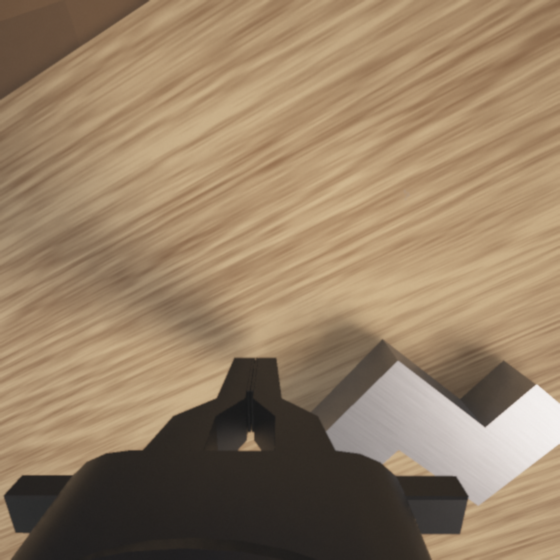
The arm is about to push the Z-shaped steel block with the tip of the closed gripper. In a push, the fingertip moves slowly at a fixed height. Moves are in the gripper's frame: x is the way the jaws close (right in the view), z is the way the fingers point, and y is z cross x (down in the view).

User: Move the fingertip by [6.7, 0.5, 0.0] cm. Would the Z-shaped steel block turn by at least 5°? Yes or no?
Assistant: Yes
